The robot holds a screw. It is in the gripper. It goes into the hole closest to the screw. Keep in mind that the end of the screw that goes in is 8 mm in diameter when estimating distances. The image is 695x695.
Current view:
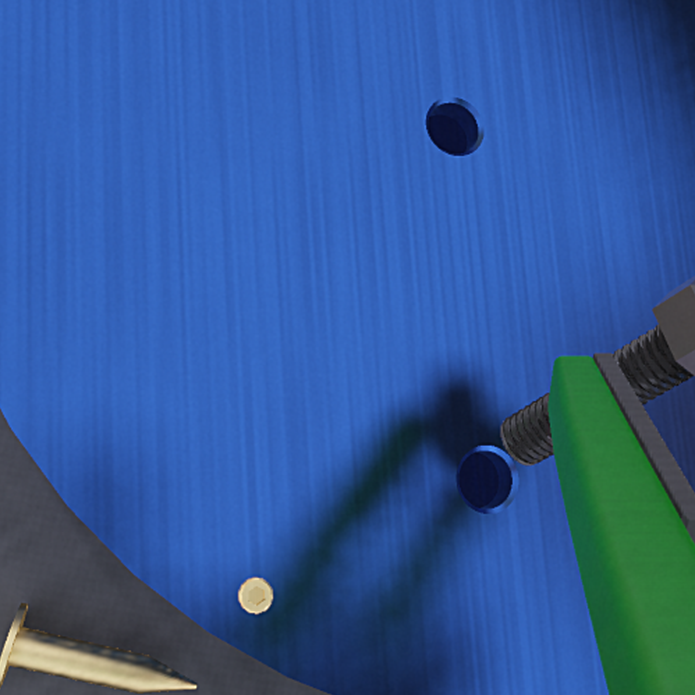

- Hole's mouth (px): x=487, y=479
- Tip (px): x=518, y=442
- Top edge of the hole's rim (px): x=484, y=450
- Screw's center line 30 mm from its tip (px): x=691, y=341
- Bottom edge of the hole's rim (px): x=491, y=509
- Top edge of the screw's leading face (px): x=508, y=418
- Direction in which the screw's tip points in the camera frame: [-0.57, 0.50, 0.66]
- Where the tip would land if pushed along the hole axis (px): x=485, y=446
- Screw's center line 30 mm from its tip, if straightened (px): x=641, y=426
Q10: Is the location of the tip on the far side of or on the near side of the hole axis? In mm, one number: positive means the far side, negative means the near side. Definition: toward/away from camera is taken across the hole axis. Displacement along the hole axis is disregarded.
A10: 0
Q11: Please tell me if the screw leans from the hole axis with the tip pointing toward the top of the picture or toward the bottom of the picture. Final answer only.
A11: Down
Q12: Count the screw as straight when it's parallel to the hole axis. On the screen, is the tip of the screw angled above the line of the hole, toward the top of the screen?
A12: No
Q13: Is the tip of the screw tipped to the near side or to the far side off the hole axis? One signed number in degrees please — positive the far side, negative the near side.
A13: -25
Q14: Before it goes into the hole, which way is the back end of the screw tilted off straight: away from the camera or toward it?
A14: The back end is tilted 25° away from the camera.
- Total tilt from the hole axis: 31 deg
